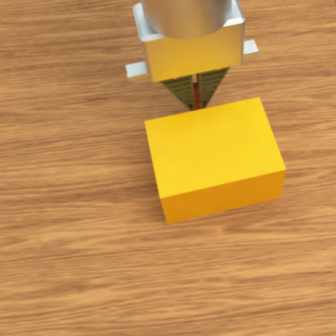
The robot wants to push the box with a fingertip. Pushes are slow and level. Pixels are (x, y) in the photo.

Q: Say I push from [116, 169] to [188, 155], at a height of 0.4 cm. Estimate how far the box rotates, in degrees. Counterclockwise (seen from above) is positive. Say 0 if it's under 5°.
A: -23
